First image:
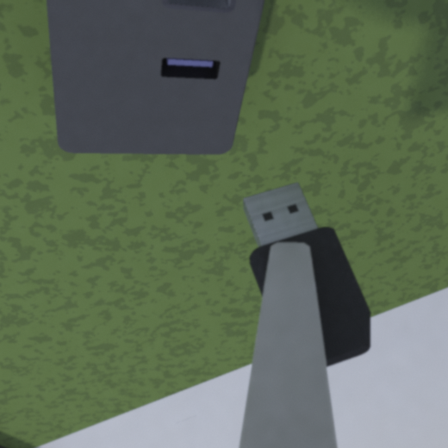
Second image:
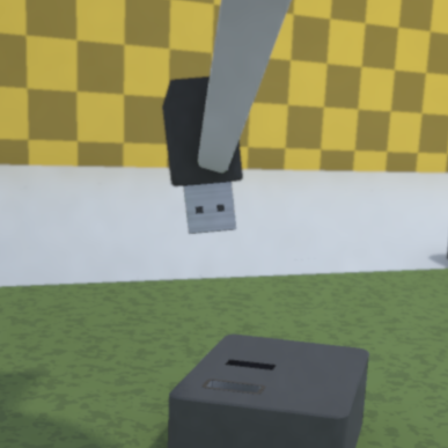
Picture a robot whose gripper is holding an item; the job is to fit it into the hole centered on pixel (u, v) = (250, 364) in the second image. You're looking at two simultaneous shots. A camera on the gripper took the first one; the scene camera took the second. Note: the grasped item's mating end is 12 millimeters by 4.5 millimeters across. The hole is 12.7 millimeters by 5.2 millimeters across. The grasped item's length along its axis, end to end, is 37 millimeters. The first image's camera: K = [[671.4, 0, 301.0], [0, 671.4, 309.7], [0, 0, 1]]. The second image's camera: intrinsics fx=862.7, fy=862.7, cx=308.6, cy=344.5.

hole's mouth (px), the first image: (190, 68)
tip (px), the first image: (270, 195)
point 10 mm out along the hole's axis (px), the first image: (197, 101)
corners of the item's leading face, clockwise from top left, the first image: (242, 197), (298, 180), (297, 192), (243, 208)
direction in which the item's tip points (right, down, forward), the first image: [-0.35, -0.88, 0.32]
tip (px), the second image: (212, 231)
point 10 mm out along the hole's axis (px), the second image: (252, 327)
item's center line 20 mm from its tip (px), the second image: (204, 150)
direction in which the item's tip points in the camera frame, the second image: [0.09, 0.98, 0.16]
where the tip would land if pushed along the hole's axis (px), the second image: (208, 355)
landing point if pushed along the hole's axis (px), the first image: (242, 83)
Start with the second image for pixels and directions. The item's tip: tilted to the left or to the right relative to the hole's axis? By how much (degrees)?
9° right
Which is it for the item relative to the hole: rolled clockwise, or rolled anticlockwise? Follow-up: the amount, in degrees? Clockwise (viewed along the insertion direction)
13° anticlockwise
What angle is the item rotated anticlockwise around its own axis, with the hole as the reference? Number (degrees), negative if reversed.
+13
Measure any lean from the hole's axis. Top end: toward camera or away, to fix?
toward
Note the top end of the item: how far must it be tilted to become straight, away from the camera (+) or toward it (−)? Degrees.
-8°
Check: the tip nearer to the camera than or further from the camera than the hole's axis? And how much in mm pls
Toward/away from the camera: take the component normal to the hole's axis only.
6 mm further
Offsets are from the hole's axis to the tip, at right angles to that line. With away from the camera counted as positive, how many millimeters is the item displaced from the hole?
6 mm
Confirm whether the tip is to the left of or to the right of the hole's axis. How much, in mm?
11 mm left
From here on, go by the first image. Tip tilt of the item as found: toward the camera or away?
As found, the tip is tilted 9° toward the camera.
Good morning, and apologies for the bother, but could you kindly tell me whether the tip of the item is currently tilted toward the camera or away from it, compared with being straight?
Toward
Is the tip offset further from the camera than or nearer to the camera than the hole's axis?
further
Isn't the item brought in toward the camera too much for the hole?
No
